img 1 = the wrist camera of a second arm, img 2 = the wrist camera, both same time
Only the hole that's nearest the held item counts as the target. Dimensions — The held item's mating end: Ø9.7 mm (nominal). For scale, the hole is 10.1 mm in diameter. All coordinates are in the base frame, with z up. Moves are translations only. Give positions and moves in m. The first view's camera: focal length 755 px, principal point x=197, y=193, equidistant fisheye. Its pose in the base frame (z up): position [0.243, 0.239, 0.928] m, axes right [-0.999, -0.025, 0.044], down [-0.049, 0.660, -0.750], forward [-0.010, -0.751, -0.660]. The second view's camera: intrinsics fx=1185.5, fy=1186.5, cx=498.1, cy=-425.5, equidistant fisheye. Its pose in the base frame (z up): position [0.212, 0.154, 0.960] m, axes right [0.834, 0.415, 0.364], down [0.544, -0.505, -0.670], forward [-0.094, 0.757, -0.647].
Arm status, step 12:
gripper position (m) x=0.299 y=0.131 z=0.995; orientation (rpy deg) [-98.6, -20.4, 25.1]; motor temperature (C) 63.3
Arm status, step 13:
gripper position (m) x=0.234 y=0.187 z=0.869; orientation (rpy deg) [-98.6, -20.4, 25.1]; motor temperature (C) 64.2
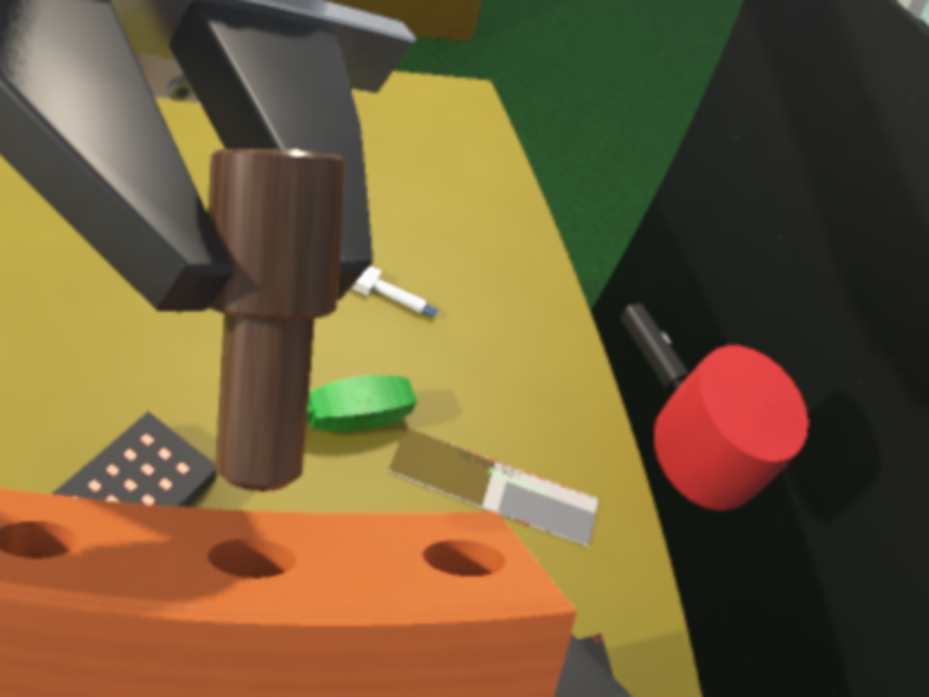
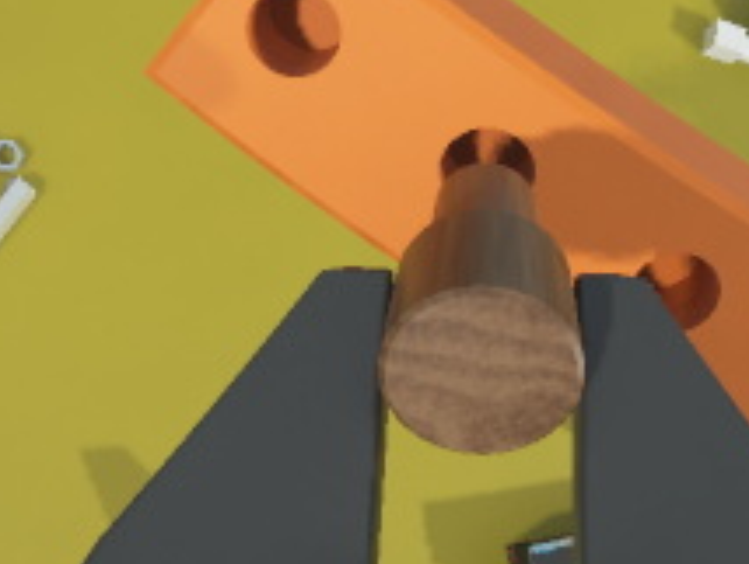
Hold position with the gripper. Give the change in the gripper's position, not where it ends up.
x=0.000 y=0.000 z=0.000

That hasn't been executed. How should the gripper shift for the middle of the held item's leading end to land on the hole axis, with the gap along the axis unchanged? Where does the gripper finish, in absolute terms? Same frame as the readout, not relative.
x=0.234 y=0.187 z=0.869

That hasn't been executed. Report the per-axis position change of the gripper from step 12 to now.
x=-0.065 y=0.056 z=-0.126

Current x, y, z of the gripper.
x=0.234 y=0.187 z=0.869
